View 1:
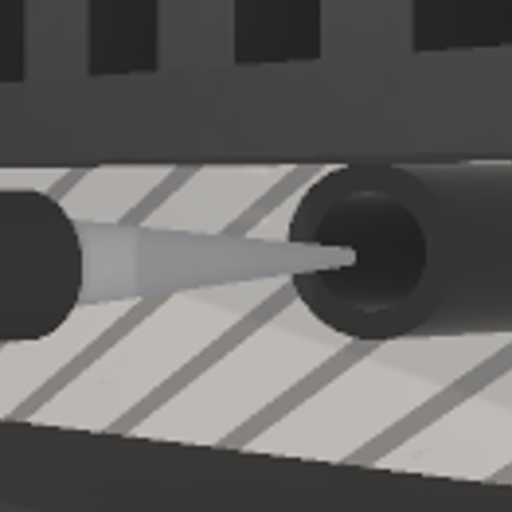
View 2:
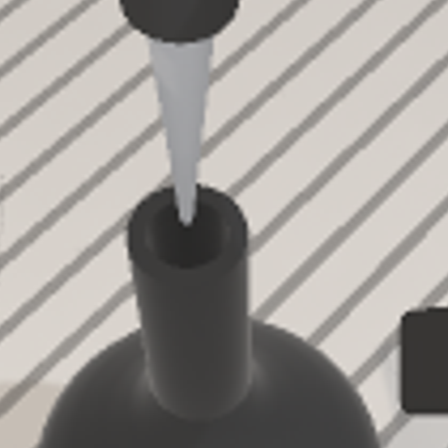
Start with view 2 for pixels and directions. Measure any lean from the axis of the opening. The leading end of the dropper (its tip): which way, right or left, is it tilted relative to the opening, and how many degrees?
Left, 2°

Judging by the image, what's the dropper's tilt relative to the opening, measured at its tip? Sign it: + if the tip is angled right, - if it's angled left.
-2°

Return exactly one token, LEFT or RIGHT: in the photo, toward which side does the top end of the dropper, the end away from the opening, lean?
RIGHT
